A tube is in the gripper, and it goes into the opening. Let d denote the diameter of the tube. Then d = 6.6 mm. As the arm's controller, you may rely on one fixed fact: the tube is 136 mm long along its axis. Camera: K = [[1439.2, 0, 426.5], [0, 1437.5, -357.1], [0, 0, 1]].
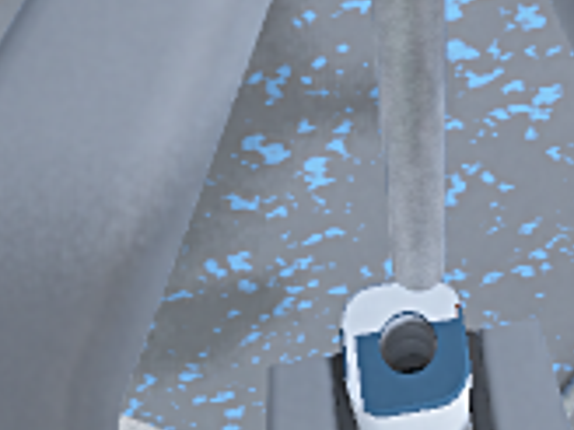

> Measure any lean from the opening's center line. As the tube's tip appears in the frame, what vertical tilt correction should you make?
Tip tilted up
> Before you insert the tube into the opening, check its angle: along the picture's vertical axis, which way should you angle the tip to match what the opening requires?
Up
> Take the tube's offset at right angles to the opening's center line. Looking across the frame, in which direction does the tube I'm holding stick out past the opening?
To the right.
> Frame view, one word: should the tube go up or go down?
down
